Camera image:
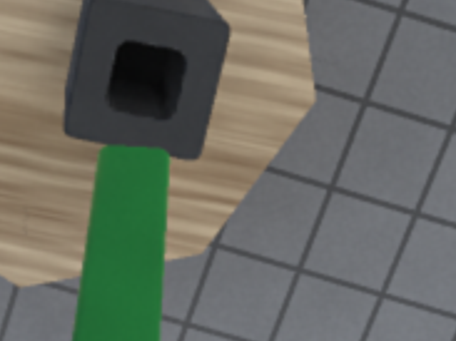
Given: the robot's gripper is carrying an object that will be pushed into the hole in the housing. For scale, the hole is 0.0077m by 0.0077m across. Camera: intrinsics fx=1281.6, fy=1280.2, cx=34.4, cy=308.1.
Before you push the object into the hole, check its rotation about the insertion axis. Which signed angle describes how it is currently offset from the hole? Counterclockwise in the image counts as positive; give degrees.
+9.5°
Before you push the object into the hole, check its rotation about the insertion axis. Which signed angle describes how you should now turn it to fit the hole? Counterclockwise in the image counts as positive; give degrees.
-9.5°
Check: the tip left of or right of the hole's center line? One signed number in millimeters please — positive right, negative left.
-1.7
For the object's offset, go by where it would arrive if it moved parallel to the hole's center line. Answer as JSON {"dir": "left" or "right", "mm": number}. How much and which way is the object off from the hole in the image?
{"dir": "left", "mm": 1.7}
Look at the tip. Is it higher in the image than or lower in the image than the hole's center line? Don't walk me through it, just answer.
lower
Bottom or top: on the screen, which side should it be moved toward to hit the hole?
top
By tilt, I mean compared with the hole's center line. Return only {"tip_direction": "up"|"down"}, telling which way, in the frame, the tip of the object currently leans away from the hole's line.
{"tip_direction": "up"}
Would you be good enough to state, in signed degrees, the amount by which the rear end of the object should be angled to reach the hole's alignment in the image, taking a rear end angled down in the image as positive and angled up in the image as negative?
-18.1°
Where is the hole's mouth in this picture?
[146, 81]
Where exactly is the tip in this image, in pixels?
[132, 175]
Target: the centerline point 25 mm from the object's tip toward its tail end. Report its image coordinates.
[117, 330]
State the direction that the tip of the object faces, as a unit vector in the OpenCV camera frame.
[0.11, -0.62, 0.78]
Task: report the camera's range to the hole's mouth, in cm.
14.1 cm
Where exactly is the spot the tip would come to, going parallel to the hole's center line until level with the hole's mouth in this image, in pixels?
[128, 148]
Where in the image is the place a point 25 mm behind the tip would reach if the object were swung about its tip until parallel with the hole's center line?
[145, 249]
